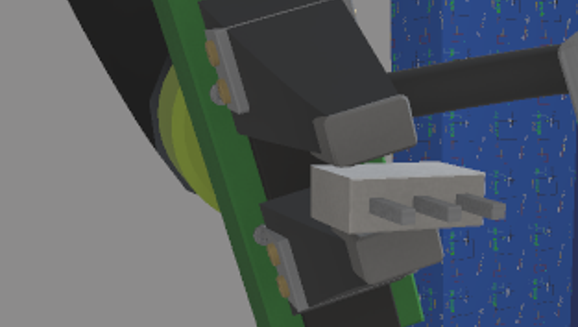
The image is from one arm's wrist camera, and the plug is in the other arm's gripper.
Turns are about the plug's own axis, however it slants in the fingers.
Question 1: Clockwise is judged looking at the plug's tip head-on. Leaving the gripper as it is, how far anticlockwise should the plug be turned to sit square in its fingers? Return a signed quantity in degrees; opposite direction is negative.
16

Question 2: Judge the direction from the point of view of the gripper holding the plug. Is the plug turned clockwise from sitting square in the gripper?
no

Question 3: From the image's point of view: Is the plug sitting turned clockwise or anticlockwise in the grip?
clockwise

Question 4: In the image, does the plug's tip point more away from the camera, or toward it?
toward
